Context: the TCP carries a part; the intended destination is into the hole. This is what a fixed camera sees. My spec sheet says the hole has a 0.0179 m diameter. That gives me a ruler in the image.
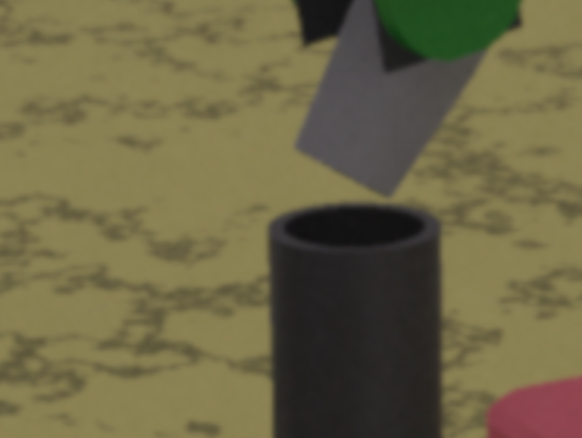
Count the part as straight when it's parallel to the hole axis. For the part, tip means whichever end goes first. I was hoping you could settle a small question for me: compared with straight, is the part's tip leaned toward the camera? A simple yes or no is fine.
Yes
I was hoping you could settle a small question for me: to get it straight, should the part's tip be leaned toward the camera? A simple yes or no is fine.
No
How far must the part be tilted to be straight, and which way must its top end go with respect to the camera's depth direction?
17 degrees, top end toward the camera
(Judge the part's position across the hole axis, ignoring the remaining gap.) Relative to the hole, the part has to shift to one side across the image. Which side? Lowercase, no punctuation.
right
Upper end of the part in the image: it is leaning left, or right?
right
